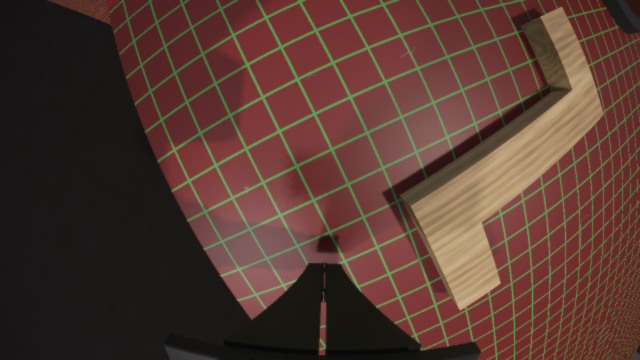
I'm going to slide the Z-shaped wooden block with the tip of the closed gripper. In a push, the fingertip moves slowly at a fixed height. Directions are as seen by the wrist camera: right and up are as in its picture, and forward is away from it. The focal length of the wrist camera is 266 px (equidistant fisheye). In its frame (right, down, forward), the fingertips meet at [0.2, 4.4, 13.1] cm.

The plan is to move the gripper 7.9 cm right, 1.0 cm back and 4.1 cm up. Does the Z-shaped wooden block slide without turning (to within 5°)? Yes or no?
Yes

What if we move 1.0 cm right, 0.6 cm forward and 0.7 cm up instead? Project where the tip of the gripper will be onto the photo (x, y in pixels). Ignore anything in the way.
[342, 250]

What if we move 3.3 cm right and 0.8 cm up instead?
[388, 249]

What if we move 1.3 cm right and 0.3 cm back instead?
[350, 268]
